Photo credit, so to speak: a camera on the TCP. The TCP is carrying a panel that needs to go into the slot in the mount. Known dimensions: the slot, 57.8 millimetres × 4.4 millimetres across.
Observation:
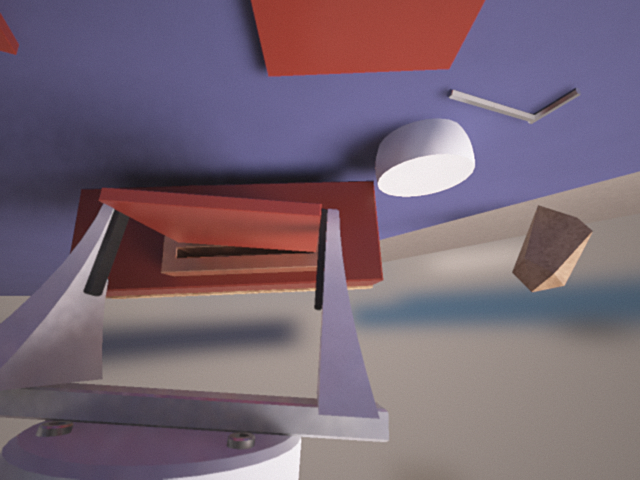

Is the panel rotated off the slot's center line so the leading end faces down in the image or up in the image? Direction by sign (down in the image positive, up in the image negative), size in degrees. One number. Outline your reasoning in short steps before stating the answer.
Leading end at [248, 242]
30 mm back along its center line: [228, 220]
If it were straight, that would be at [226, 220]
The difference has a component of 0.5 px down in the image
At about 3.04 px/mm, that's 0.5 / 3.04 = 0.2 mm
Its tail end leans asin(0.2 / 30) = 0° that way
=> 0
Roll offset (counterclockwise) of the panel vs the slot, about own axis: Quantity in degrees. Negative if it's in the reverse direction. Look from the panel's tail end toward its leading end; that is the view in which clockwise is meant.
-6
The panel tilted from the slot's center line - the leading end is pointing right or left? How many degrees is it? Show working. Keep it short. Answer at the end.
Leading end at [248, 242]
30 mm back along its center line: [228, 220]
If it were straight, that would be at [226, 220]
The difference has a component of 1.6 px right
At about 3.2 px/mm, that's 1.6 / 3.2 = 0.5 mm
Its tail end leans asin(0.5 / 30) = 1° that way, so its leading end points left
=> left, 1°
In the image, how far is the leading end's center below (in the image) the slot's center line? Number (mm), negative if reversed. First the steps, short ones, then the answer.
Leading end at [248, 242], slot at [245, 250]
Gap along the axis ≈ 3.4 mm
Pushed straight in, it lands at [249, 244]
Its miss has a component of 5.6 px up in the image
Scale that way ≈ 2.28 px/mm
Offset = 5.6 / 2.28 = 2.5 mm
=> -2.5
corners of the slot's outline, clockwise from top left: [177, 247], [312, 242], [313, 252], [176, 258]
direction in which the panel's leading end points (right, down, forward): [-0.04, 0.24, 0.97]
